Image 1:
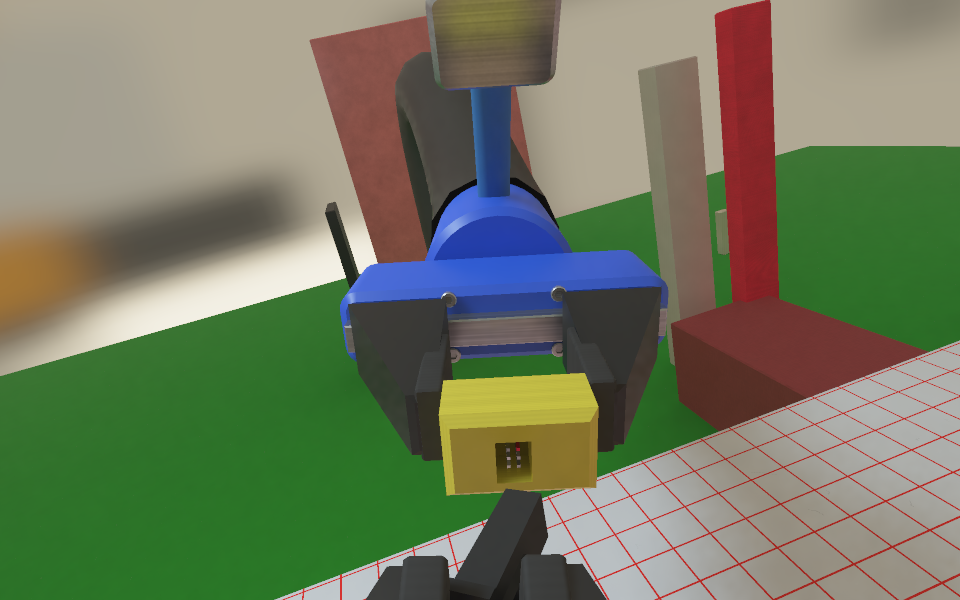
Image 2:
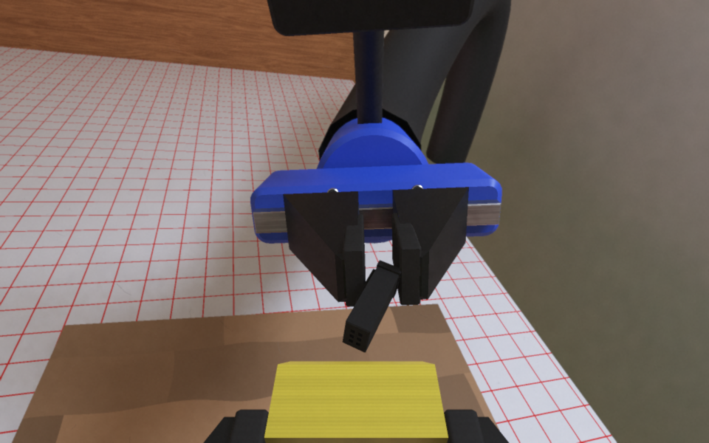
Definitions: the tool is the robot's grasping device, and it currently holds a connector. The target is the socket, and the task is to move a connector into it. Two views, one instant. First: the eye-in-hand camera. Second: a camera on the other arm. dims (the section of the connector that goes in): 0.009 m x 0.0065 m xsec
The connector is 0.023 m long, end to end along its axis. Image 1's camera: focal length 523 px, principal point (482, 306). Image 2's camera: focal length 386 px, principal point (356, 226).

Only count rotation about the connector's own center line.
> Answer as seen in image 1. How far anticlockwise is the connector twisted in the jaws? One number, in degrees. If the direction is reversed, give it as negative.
10
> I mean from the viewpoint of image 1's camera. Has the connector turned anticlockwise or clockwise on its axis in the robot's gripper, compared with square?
Anticlockwise
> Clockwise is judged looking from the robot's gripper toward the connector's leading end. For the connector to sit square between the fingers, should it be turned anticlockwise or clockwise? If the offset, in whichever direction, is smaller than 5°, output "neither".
Clockwise
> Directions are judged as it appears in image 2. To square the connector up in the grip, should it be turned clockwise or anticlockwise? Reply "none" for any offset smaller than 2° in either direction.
Anticlockwise
